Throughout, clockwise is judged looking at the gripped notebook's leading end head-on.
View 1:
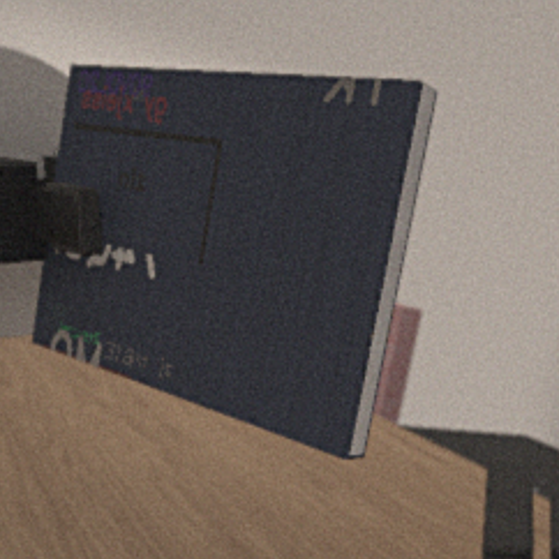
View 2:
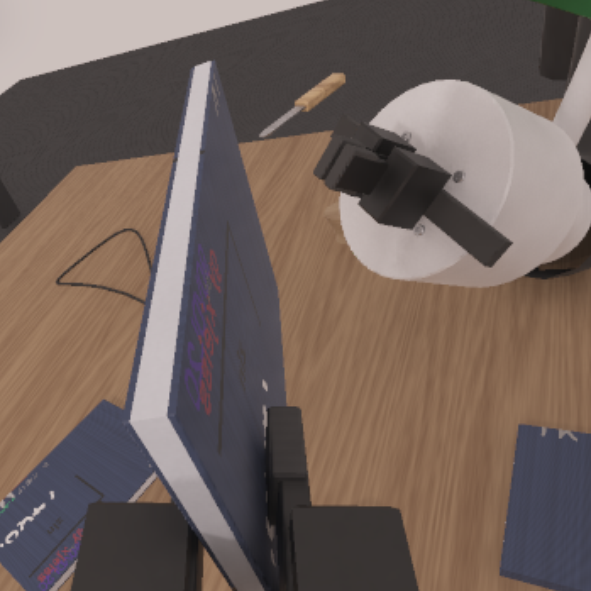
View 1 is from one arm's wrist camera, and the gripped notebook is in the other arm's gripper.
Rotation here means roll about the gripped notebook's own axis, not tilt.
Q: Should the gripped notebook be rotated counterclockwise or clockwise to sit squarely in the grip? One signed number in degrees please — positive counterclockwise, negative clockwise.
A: 15
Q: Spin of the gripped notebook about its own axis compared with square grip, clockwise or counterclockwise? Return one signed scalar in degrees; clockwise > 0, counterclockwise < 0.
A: 15
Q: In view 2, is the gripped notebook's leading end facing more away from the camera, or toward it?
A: away
